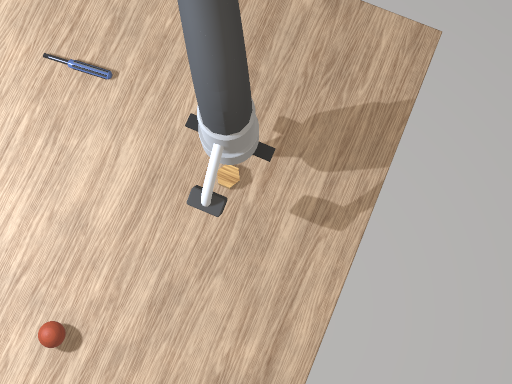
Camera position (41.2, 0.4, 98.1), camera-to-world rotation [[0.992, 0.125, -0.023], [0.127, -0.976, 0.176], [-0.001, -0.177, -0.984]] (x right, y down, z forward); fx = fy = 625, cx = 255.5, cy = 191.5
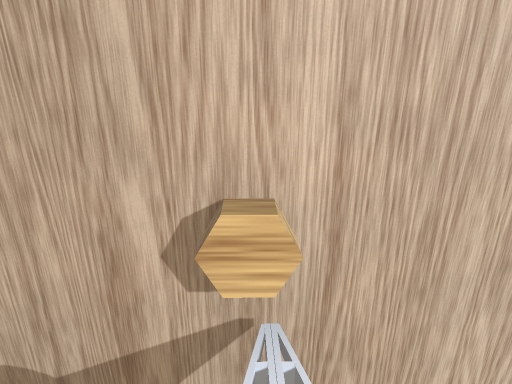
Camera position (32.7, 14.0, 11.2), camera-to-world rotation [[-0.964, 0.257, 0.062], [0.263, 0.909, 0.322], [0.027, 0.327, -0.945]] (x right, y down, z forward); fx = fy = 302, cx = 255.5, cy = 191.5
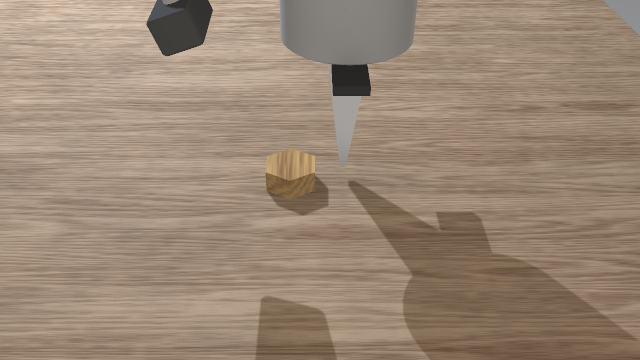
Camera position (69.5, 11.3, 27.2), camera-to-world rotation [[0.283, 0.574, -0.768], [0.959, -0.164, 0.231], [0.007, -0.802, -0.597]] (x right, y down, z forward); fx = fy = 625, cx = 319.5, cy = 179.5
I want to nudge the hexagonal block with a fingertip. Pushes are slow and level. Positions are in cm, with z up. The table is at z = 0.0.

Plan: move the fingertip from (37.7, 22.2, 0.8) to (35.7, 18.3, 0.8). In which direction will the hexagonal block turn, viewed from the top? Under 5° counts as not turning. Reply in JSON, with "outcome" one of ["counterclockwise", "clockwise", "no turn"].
{"outcome": "clockwise"}
